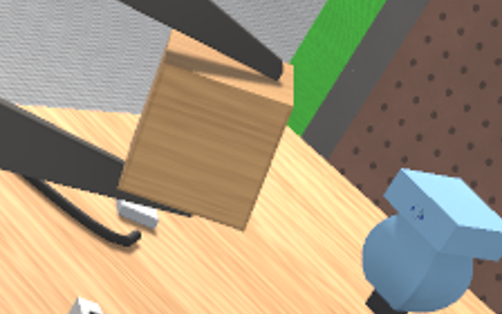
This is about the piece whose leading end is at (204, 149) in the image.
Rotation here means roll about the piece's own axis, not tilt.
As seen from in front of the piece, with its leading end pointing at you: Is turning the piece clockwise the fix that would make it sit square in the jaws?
Yes
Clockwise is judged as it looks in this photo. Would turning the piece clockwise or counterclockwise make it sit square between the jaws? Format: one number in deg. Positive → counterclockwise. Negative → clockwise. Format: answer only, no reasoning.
-10
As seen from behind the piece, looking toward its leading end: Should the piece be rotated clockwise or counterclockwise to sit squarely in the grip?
Counterclockwise
